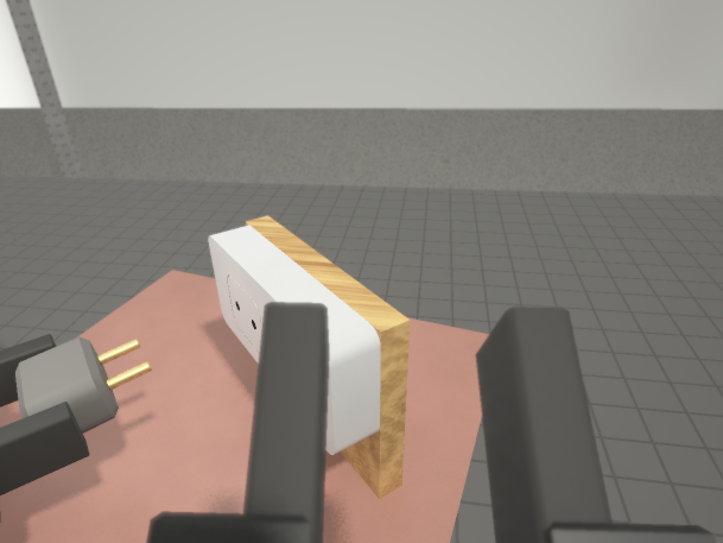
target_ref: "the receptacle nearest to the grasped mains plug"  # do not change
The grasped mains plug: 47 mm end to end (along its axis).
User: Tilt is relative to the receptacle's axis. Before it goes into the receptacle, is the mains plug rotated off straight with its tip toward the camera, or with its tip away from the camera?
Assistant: It's rotated with its tip toward the camera.
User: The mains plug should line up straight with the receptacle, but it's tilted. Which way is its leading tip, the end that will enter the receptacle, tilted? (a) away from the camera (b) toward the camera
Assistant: b
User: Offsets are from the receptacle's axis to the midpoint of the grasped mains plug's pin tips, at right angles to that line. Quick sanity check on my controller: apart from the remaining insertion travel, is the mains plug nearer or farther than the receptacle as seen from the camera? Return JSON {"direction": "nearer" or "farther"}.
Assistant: {"direction": "farther"}
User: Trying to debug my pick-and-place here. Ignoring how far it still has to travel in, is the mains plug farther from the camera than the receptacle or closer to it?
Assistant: Farther
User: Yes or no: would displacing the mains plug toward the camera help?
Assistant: Yes
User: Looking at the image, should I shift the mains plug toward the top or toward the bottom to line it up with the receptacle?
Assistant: Shift it toward the top of the image.
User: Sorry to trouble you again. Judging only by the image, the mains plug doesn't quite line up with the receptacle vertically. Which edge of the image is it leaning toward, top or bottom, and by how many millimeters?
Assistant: Bottom, 1.4 mm
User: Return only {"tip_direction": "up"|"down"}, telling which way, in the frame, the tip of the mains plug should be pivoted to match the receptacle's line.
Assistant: {"tip_direction": "down"}
